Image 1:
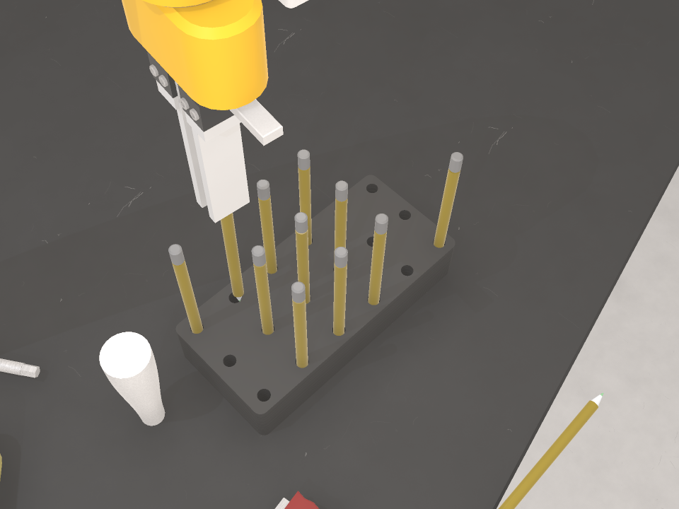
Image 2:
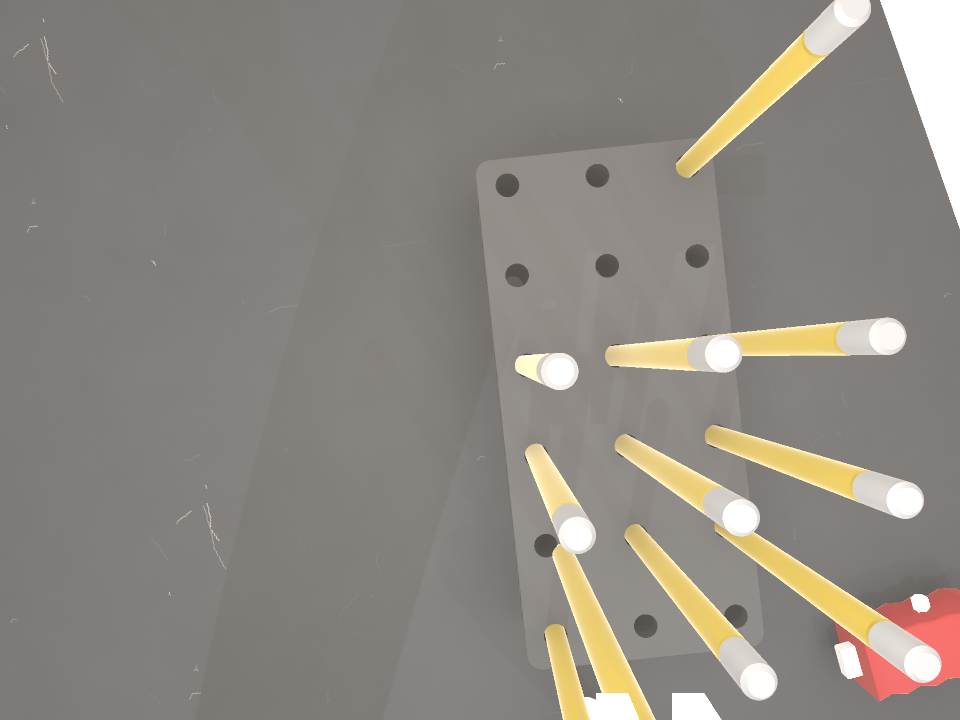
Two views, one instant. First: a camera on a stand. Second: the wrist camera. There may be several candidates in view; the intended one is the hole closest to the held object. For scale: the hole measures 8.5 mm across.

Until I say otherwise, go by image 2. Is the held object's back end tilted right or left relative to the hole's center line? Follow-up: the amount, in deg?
Right, 1°
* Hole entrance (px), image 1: (235, 297)
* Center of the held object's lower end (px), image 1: (239, 300)
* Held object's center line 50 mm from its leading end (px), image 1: (233, 261)
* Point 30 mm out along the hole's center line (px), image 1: (230, 274)
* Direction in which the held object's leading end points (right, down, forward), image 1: [-0.03, 0.53, 0.85]
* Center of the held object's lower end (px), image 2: (558, 544)
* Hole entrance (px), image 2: (546, 545)
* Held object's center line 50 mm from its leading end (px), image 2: (583, 602)
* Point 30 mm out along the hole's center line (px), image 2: (556, 577)
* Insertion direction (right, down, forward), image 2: [0.00, 0.00, 1.00]
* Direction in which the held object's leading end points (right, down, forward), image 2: [-0.01, 0.01, 1.00]
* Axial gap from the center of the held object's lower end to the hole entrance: 1.0 mm
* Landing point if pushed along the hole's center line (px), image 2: (558, 543)
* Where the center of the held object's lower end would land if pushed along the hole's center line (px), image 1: (239, 301)

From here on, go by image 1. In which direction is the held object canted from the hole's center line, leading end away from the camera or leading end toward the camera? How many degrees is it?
0°
